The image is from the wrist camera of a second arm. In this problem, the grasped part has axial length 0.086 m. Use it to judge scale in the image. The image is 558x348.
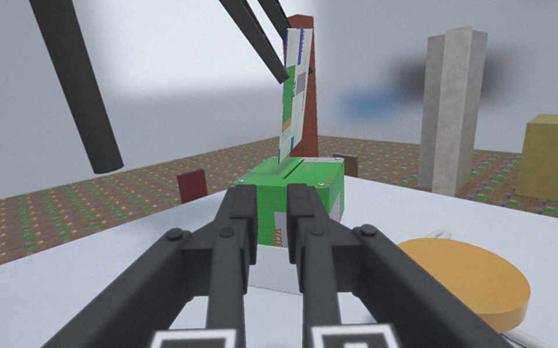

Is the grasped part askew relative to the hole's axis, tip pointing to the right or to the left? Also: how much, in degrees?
8° left
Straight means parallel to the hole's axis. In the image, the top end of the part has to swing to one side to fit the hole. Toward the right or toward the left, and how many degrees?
Toward the left, 8°
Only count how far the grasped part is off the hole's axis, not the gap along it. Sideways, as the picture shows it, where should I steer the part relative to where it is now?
Further right
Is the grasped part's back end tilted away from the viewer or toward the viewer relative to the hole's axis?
toward
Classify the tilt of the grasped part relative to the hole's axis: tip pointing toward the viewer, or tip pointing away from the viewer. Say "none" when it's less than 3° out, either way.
away
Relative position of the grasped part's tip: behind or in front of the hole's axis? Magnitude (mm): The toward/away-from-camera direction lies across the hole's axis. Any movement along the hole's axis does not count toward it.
Can't tell exactly from this view: probably between 3.0 mm in front and 10.0 mm behind. A closer look or another angle would help.
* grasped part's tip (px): [290, 150]
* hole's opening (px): [294, 167]
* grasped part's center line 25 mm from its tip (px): [293, 119]
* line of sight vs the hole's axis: 74°
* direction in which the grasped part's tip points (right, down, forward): [-0.06, 0.88, 0.47]
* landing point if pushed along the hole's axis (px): [291, 166]
